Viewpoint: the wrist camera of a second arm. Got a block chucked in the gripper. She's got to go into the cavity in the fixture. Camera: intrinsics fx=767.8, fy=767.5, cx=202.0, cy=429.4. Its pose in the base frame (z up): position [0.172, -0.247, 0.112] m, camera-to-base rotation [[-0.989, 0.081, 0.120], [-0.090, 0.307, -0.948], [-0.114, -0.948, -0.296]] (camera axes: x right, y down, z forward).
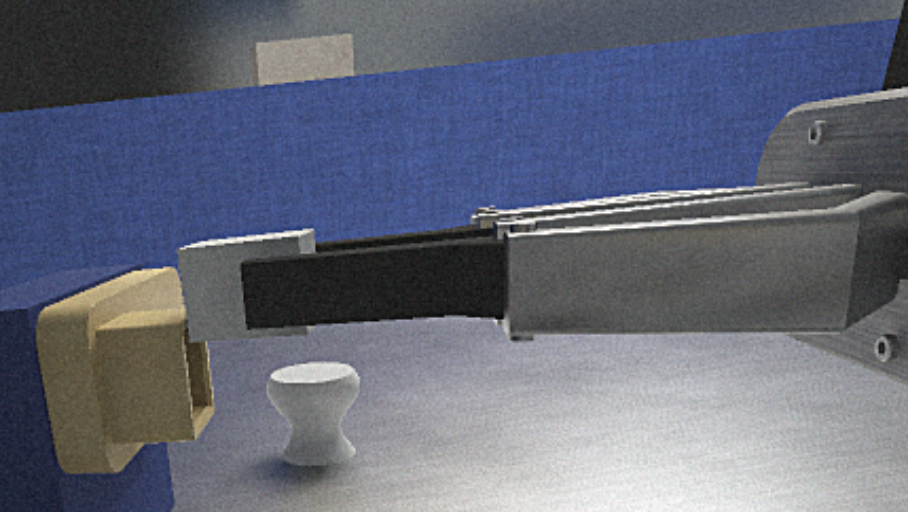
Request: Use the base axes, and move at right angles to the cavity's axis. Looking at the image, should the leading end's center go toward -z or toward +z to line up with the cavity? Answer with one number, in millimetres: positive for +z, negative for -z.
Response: -20.3
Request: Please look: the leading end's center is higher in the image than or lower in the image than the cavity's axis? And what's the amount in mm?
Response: 20.1 mm higher
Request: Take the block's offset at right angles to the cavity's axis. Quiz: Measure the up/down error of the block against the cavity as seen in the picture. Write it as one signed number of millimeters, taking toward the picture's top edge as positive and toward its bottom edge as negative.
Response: +20.1 mm
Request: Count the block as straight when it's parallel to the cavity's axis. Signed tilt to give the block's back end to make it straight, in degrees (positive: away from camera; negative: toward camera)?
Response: +6°
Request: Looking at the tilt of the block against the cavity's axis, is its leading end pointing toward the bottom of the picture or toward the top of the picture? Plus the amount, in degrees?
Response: 0°
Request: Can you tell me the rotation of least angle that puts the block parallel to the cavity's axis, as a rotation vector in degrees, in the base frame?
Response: [0, -1, 6]
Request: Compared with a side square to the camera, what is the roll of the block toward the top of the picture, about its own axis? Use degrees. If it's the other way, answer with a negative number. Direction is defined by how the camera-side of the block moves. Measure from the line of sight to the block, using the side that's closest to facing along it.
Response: -7
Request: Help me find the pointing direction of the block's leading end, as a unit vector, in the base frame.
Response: [0.97, -0.24, -0.02]
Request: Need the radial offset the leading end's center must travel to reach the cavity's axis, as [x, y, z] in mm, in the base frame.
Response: [0.1, 0.6, -20.3]
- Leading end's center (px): [194, 290]
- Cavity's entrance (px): [199, 371]
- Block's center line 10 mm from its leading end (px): [233, 287]
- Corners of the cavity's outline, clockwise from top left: [184, 334], [201, 319], [211, 405], [196, 426]
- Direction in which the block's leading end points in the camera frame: [-0.94, 0.02, 0.34]
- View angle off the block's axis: 70°
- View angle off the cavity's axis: 76°
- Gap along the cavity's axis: 1.2 mm
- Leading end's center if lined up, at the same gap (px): [203, 371]
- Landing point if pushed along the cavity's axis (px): [190, 291]
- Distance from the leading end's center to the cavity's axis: 20.3 mm
